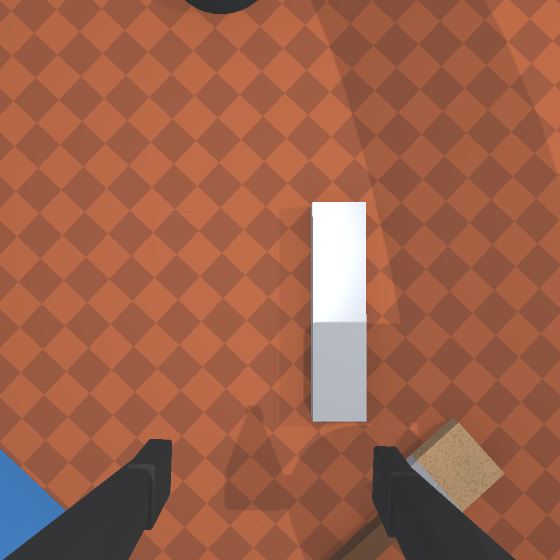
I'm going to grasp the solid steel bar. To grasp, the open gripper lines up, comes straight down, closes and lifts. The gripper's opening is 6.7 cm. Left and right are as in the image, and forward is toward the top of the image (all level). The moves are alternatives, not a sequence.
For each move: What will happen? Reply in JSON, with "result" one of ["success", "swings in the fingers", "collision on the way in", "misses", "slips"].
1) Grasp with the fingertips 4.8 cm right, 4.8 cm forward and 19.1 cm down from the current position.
{"result": "success"}
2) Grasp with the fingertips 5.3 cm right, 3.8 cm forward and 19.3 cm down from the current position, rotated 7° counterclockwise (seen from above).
{"result": "success"}
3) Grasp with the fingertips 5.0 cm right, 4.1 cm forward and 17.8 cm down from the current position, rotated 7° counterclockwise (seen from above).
{"result": "misses"}
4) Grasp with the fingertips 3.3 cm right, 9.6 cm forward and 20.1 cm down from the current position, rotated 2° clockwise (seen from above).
{"result": "collision on the way in"}
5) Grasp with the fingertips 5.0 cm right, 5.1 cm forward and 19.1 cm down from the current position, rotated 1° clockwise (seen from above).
{"result": "success"}
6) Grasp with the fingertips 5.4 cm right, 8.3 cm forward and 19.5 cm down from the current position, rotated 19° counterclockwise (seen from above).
{"result": "swings in the fingers"}
